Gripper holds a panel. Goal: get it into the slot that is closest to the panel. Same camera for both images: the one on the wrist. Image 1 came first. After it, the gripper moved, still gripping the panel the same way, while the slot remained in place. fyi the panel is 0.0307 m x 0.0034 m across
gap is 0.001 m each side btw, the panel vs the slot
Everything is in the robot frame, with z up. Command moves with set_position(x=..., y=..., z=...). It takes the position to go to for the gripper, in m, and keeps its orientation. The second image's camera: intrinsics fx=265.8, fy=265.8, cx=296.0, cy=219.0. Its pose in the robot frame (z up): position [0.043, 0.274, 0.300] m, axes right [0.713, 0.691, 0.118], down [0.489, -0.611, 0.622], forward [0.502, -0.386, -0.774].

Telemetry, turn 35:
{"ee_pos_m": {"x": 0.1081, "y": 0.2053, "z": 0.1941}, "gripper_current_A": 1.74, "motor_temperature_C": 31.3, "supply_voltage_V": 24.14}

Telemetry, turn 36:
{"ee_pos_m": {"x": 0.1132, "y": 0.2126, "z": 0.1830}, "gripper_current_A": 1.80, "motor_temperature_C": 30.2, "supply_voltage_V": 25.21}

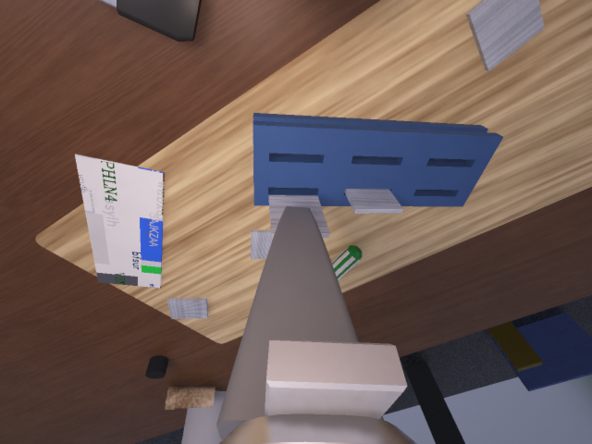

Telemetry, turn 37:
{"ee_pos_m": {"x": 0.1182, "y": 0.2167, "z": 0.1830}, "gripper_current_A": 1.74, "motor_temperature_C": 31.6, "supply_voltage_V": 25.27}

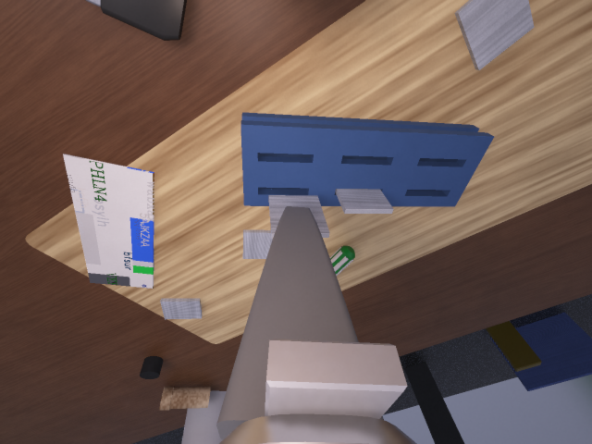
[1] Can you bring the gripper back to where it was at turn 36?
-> set_position(x=0.1132, y=0.2126, z=0.1830)
